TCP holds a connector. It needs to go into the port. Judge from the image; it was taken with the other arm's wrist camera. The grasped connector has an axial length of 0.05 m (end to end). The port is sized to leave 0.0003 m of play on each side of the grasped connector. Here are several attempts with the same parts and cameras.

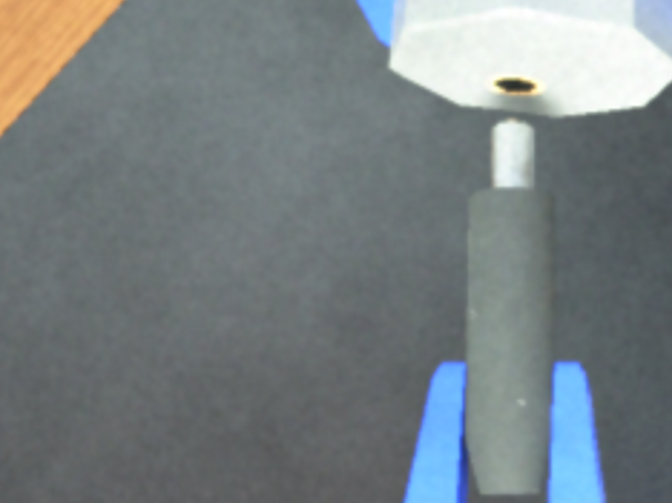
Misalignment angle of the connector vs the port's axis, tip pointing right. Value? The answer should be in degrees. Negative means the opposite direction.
-2
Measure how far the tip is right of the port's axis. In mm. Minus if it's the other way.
0.0

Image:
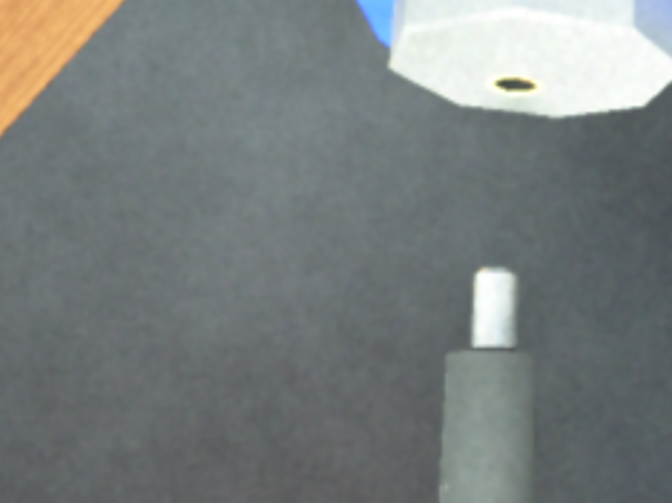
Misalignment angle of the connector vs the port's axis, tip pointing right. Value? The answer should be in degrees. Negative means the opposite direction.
0
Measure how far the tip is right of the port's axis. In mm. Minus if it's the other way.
-1.4

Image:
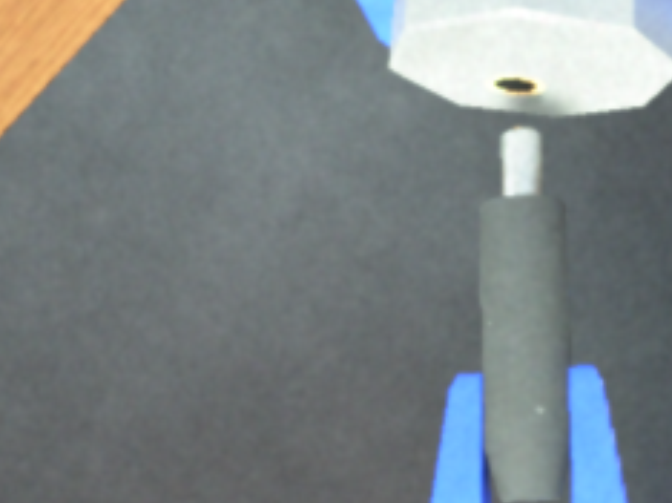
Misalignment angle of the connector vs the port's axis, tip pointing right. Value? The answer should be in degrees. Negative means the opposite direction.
-3
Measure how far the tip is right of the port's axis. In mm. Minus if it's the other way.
1.1

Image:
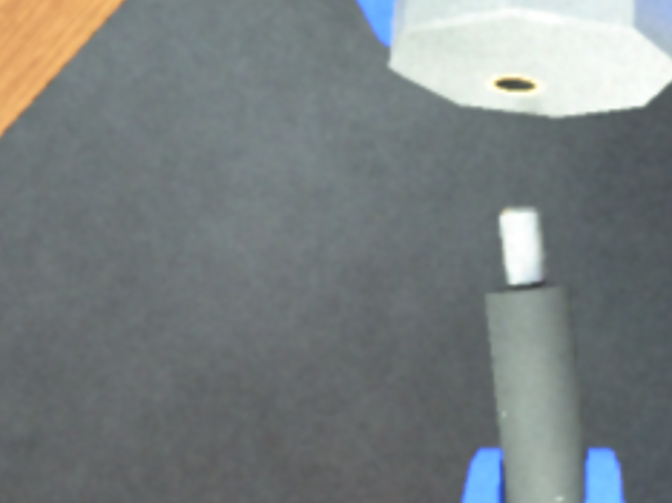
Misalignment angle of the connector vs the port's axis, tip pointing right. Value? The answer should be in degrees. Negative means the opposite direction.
-8
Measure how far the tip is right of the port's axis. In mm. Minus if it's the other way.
1.2

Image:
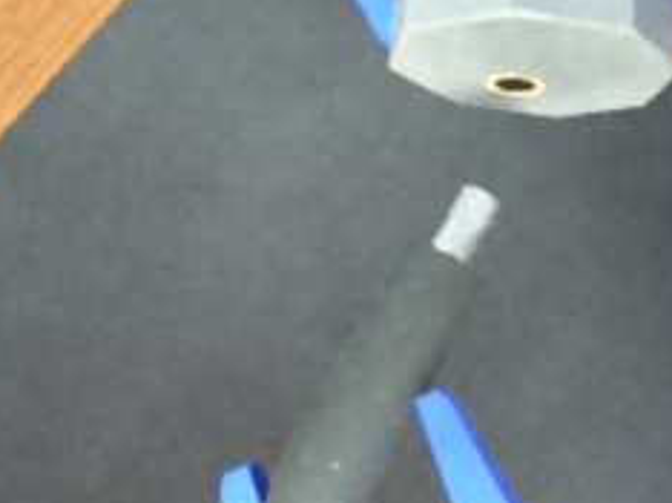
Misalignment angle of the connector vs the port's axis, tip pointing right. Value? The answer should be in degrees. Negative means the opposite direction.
25
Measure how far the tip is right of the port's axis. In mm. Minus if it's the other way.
-3.3

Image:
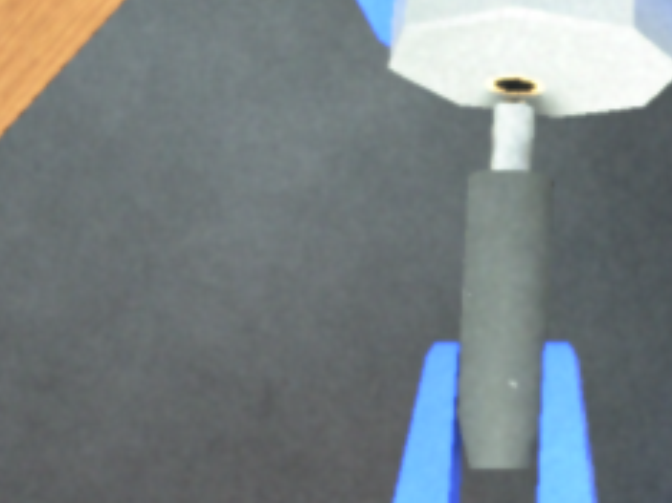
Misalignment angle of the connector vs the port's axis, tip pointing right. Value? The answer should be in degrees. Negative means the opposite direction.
0
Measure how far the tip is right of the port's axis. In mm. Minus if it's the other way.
0.0

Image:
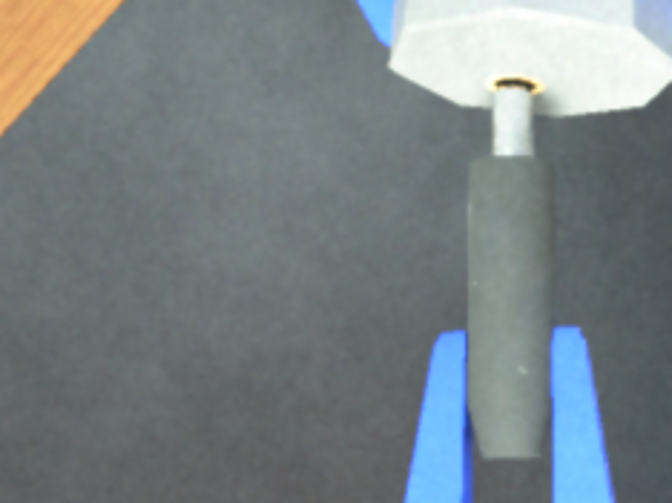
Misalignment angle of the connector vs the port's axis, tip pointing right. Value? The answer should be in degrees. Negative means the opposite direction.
-2
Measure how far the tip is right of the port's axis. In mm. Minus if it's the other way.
-0.3
